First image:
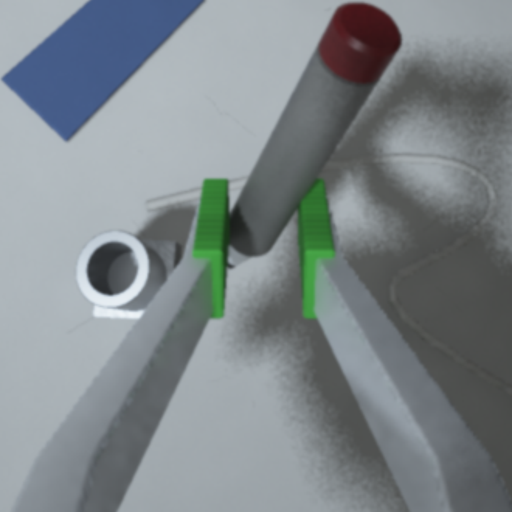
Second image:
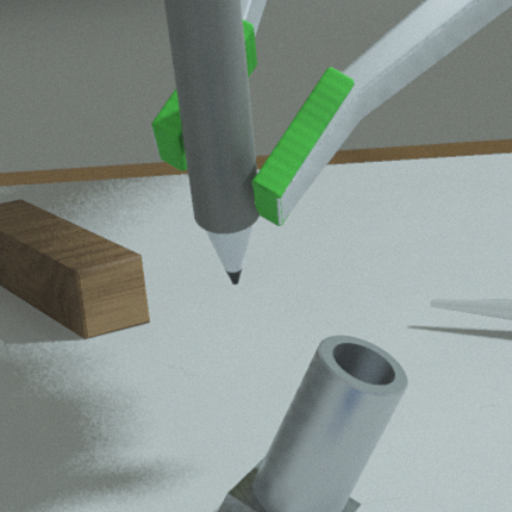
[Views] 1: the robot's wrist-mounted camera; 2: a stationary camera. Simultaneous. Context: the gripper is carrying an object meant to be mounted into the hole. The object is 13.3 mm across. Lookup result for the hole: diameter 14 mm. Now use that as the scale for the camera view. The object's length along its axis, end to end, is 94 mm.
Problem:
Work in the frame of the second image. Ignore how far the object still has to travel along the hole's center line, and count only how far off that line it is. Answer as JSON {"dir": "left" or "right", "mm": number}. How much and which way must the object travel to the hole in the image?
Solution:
{"dir": "right", "mm": 31}
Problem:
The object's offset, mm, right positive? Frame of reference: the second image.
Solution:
-31 mm
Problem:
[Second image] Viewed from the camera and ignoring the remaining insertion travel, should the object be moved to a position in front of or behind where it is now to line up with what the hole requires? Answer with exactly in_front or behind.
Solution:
in_front
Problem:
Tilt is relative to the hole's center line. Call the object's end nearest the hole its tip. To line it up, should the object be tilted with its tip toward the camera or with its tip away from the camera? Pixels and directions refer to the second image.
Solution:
Tilt it 19° with its tip toward the camera.
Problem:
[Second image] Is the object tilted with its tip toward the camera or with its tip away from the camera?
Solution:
It's tilted 19° with its tip away from the camera.
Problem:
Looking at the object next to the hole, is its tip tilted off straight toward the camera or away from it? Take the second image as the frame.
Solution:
Its tip is tilted off away from the camera.
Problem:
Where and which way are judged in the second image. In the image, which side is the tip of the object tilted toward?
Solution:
Right
